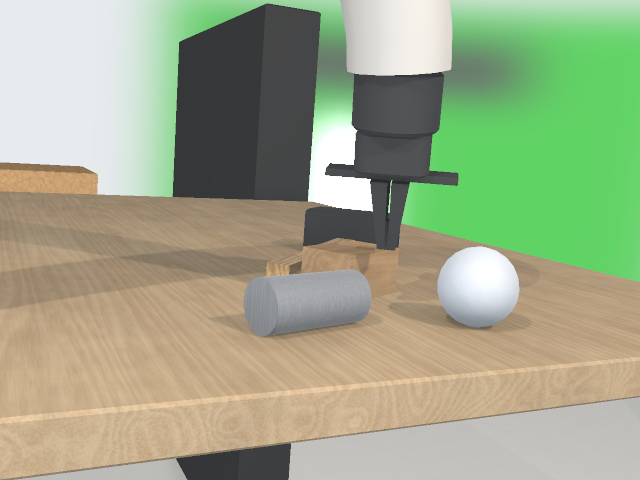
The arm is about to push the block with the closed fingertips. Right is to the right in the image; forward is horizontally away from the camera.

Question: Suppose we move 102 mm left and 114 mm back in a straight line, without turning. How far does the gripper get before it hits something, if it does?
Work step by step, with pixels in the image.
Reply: Path of the gripper's tip: (386, 248) to (248, 262)
Height above the table: 50 mm to 50 mm
Nothing is in the way.
Answer: All the way
